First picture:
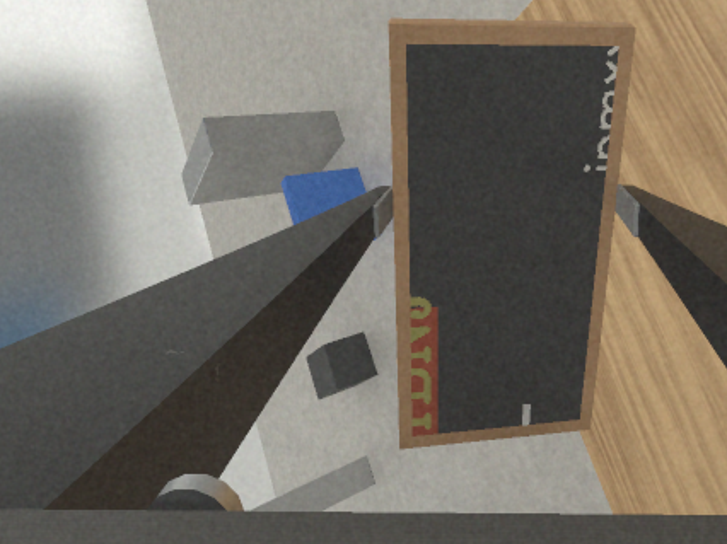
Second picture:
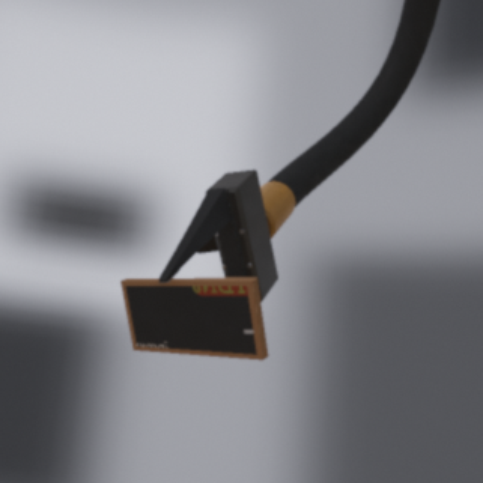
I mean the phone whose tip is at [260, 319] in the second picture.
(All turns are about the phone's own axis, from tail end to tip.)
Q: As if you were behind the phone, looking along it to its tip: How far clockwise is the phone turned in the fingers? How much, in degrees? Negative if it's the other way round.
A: -11
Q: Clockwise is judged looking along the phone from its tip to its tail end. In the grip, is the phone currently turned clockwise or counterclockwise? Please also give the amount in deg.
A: 11° clockwise
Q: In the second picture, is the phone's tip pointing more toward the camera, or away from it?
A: toward
